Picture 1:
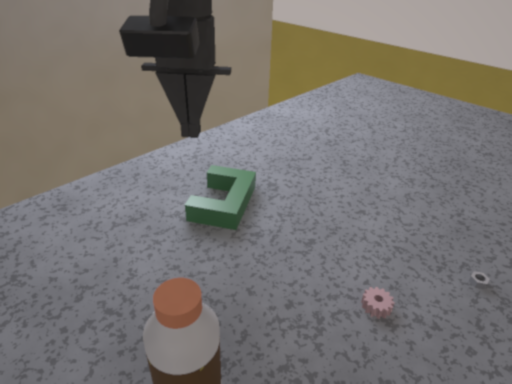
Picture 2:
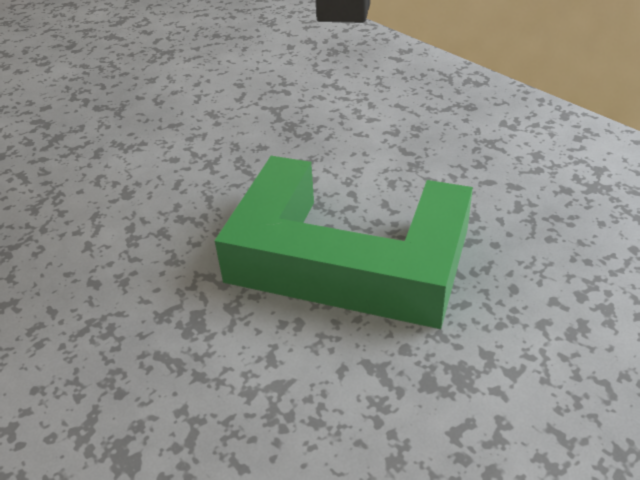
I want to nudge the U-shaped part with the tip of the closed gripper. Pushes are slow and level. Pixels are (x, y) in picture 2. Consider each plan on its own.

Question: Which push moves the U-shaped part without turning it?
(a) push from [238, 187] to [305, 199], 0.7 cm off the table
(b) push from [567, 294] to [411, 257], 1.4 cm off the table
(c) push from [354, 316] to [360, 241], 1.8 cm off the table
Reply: (b)

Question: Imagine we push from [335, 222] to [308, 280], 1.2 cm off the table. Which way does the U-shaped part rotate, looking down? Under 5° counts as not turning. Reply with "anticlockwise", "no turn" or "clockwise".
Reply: anticlockwise

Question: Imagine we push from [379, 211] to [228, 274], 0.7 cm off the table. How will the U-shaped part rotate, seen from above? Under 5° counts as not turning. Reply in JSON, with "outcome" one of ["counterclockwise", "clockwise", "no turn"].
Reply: {"outcome": "counterclockwise"}

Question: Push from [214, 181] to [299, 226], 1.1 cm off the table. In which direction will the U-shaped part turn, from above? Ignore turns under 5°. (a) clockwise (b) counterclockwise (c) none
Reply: c
